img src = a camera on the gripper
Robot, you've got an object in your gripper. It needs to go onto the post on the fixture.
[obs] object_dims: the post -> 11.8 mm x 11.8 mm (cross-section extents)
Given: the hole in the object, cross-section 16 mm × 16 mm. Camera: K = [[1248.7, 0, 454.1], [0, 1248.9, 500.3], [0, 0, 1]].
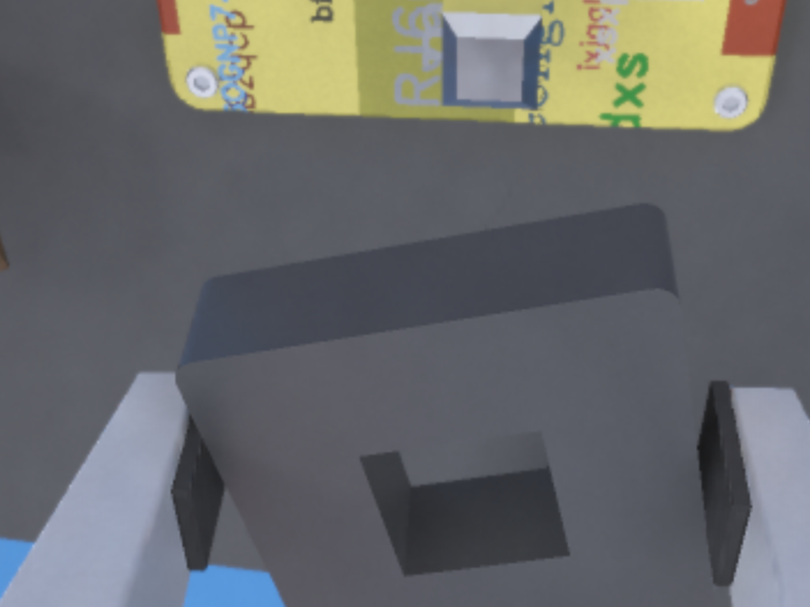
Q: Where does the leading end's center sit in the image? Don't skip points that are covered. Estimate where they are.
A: [471, 417]
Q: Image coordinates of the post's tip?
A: [489, 69]
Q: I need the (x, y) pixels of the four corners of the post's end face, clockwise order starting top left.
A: [457, 36], [524, 39], [521, 101], [456, 99]
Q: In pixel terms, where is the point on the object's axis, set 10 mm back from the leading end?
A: [468, 490]
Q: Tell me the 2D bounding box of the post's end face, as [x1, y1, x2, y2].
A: [456, 36, 524, 101]
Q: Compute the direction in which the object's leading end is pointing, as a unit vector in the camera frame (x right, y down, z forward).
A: [0.03, -0.71, 0.70]
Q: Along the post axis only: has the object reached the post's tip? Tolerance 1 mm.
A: no
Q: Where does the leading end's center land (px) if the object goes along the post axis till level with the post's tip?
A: [495, 150]
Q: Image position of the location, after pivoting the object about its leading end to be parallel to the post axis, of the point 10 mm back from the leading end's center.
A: [464, 490]
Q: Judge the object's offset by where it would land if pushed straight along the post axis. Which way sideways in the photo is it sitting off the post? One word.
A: right
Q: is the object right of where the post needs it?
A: yes
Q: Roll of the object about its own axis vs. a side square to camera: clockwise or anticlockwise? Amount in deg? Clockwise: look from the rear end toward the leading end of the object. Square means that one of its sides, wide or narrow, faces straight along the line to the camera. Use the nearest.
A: 13 deg anticlockwise
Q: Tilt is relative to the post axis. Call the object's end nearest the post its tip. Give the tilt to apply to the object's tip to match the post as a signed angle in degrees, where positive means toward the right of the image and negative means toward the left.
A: +2°
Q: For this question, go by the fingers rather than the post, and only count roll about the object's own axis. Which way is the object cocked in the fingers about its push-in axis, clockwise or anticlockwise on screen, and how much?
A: anticlockwise, 13°
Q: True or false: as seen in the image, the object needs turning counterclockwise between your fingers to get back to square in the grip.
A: False
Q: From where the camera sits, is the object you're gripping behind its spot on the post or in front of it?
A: Behind
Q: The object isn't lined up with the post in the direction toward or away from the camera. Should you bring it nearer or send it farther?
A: Nearer
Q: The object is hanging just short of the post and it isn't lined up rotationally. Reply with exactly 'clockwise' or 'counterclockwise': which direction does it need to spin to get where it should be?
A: clockwise
